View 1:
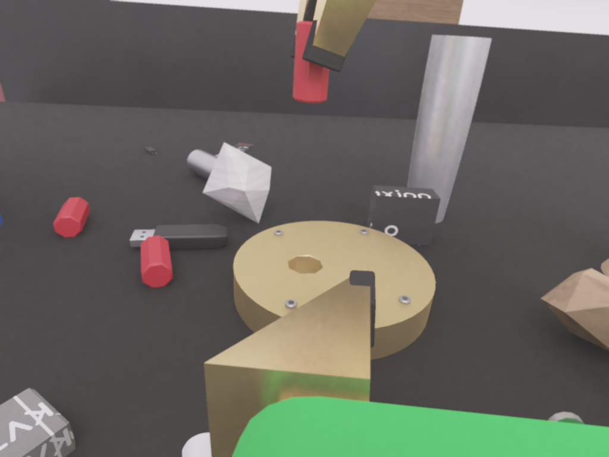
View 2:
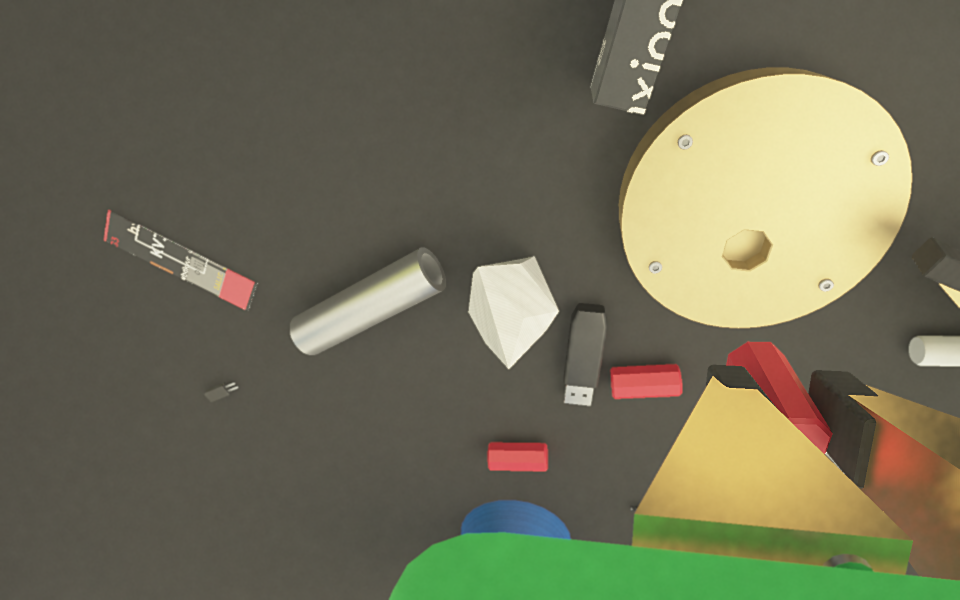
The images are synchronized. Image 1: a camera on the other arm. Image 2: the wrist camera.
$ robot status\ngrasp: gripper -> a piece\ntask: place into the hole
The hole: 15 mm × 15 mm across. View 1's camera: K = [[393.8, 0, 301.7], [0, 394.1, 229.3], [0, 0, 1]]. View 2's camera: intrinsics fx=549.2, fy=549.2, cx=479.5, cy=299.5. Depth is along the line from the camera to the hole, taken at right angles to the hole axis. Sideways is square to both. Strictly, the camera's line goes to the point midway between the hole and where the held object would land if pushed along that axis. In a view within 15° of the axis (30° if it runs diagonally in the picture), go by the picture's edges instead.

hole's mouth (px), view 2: (747, 250)
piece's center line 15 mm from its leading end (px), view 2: (774, 401)
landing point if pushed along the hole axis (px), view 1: (300, 245)
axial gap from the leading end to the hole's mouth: 0.0691 m
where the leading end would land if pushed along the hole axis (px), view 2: (697, 246)
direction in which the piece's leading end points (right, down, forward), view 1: [-0.06, 0.88, 0.47]
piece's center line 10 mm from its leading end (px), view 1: (311, 74)
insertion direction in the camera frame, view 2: [0.14, -0.50, 0.85]
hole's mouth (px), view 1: (305, 263)
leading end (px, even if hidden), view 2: (752, 361)
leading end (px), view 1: (309, 100)

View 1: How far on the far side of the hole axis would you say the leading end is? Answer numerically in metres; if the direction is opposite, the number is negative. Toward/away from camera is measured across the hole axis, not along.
0.0167

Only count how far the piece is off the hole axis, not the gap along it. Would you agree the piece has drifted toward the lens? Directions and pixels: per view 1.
No

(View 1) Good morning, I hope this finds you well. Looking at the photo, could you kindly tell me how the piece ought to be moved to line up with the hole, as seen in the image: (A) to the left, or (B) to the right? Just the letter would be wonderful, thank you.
B

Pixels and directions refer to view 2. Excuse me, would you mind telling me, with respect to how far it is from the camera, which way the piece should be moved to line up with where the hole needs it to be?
Farther from the camera

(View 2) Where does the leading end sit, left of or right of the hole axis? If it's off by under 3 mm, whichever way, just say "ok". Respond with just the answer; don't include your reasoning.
left

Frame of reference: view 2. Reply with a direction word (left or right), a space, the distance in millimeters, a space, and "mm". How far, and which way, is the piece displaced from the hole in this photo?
left 13.3 mm
